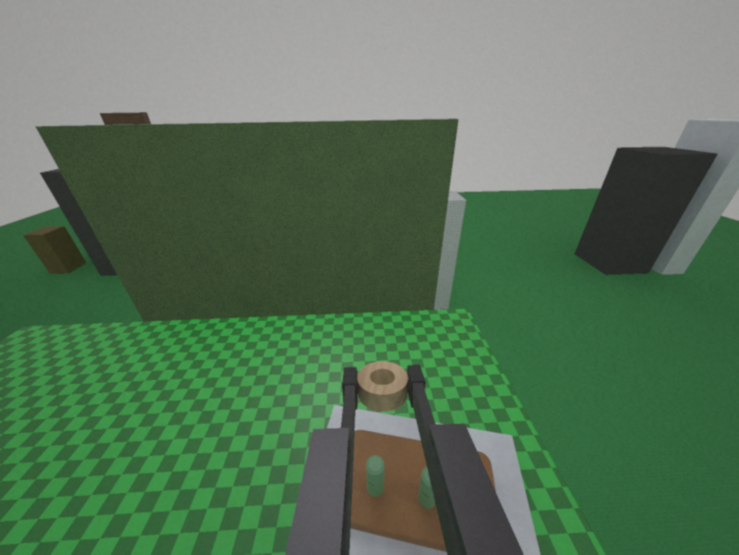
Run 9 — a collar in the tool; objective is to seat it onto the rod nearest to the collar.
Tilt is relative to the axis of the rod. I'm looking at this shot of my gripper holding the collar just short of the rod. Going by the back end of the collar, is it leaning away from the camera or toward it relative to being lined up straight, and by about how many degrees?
Away from the camera, 12.5°

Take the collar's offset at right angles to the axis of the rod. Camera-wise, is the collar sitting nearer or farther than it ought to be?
nearer

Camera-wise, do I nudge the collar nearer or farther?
farther

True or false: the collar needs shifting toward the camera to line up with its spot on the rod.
False

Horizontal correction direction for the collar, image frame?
left
